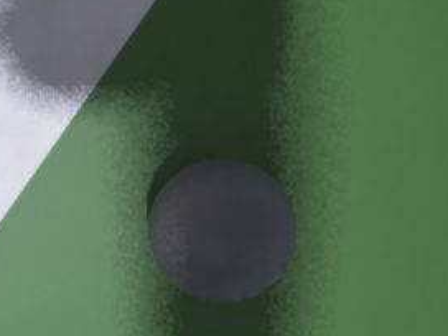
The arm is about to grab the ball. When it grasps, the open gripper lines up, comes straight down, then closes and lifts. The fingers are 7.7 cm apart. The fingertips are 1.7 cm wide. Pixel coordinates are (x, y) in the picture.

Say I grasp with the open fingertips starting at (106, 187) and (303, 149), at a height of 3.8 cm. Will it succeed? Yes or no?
No
